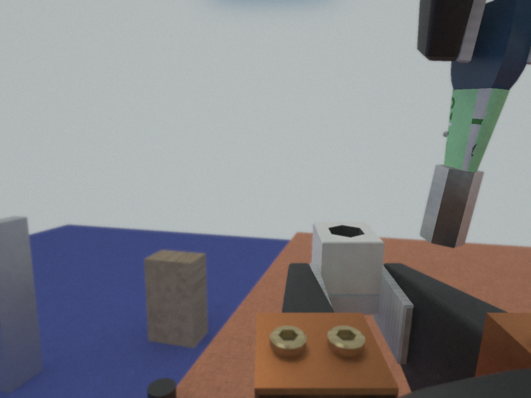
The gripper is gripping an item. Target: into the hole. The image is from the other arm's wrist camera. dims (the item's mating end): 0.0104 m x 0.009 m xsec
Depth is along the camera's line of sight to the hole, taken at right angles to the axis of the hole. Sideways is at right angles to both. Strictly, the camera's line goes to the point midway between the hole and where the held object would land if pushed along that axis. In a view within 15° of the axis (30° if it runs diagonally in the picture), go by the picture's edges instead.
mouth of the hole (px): [346, 230]
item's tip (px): [441, 240]
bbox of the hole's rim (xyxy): [329, 225, 363, 236]
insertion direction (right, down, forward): [0.00, 0.97, 0.26]
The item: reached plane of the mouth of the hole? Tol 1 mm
no
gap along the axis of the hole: 4.9 mm
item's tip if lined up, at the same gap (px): [347, 215]
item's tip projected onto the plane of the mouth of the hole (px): [438, 258]
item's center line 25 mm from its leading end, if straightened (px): [455, 139]
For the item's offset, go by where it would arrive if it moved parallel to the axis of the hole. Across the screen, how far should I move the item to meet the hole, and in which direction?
25.0 mm to the left
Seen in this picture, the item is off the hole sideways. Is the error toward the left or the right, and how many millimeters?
Toward the right, 25.0 mm
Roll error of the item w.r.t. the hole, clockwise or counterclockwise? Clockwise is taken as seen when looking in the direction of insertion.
counterclockwise
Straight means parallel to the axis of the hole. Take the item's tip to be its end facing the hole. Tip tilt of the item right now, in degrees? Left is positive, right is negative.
+6°
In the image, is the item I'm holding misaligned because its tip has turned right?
No
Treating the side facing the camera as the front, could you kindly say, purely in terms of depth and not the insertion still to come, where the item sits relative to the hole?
In front of it
